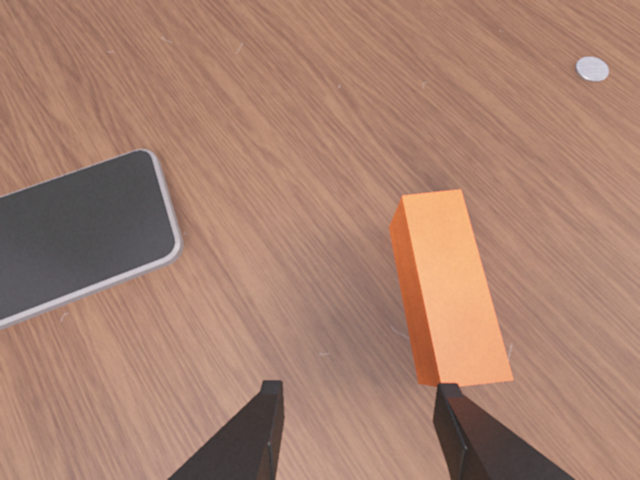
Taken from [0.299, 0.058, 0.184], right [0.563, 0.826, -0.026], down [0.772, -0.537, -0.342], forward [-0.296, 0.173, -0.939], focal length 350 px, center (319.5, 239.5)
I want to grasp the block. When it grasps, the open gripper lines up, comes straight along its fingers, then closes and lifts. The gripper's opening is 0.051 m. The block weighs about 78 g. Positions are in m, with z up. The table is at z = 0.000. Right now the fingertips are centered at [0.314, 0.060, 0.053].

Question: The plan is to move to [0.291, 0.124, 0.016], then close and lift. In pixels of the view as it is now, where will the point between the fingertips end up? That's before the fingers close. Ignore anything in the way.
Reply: [429, 271]

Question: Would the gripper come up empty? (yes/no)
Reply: no

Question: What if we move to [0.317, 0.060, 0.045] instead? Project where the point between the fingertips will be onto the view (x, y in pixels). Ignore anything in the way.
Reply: [361, 405]

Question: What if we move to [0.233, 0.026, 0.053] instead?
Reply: [166, 266]

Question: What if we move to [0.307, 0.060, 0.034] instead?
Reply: [345, 382]

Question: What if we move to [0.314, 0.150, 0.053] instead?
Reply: [547, 256]
